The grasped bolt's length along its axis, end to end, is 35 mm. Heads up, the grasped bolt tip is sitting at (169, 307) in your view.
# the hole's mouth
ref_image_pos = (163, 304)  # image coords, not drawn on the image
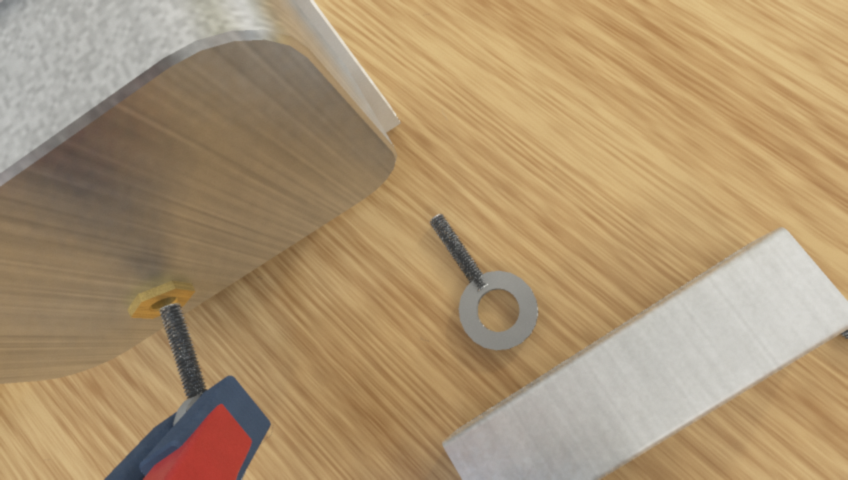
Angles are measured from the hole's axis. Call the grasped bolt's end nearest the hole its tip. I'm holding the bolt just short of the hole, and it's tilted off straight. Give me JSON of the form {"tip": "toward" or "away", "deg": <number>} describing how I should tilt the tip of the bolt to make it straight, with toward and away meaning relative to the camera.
{"tip": "away", "deg": 5}
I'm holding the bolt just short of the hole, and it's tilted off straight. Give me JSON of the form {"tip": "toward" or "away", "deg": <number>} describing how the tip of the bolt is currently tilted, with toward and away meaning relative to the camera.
{"tip": "toward", "deg": 5}
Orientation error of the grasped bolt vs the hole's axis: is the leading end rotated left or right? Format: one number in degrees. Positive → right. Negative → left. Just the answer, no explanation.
5
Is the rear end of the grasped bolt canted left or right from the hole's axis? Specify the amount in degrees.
5° left
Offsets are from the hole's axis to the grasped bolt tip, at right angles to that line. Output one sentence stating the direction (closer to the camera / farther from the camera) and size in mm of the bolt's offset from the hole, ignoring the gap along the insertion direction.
The bolt is 3 mm closer to the camera.
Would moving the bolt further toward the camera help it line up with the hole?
No
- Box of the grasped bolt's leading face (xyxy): [158, 302, 181, 311]
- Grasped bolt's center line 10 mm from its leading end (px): (185, 357)
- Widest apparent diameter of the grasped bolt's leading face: 23 px
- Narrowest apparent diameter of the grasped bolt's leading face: 6 px
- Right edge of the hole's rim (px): (176, 299)
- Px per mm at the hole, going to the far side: 1.8
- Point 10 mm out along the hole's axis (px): (183, 350)
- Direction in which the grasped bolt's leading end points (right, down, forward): [-0.39, -0.89, 0.22]
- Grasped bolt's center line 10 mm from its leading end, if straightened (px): (190, 354)
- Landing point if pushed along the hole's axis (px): (165, 298)
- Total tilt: 7°
